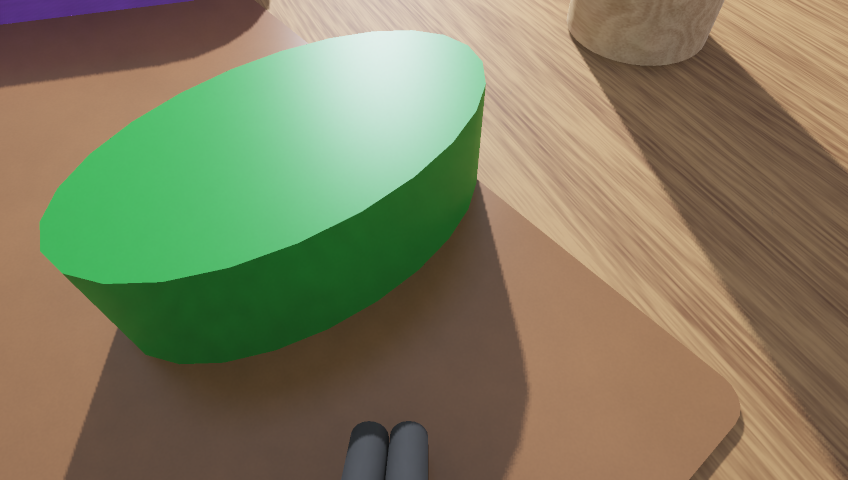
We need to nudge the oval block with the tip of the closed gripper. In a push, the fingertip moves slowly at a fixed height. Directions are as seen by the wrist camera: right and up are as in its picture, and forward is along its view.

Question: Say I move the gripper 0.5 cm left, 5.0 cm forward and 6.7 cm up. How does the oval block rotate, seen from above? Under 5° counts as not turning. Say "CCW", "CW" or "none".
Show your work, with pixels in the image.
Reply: The push goes from (390, 437) to (385, 182).
In the image, it goes mostly up.
The center of mass is at (304, 185). Projected to the push's height, it's at (310, 208).
The push's line passes right of the center of mass.
Pushing up, right of the center of mass, turns it counterclockwise.
Answer: CCW
